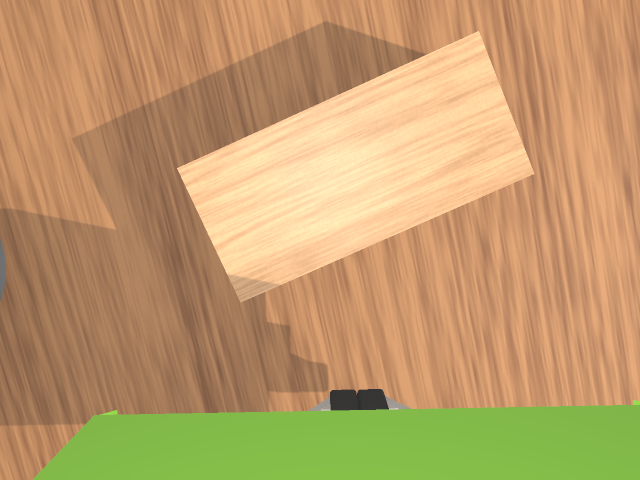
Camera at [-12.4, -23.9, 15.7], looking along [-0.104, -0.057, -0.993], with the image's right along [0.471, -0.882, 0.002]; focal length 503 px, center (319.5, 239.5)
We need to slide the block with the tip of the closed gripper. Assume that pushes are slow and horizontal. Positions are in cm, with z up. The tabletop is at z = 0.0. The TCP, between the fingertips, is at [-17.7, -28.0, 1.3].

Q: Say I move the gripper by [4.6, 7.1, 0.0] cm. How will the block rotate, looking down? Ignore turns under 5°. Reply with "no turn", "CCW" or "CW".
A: CW

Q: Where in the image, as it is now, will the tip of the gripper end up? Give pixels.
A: [212, 153]
